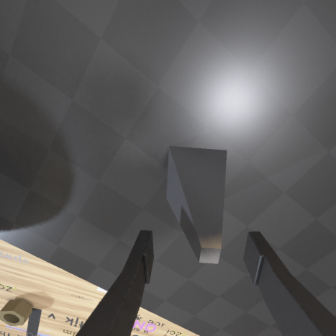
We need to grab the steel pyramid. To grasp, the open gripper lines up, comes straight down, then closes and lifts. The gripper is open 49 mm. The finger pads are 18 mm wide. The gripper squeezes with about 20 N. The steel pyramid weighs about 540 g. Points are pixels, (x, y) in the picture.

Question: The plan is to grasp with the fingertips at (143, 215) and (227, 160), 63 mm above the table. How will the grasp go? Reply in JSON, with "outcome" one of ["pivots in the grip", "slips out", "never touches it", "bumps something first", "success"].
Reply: {"outcome": "slips out"}
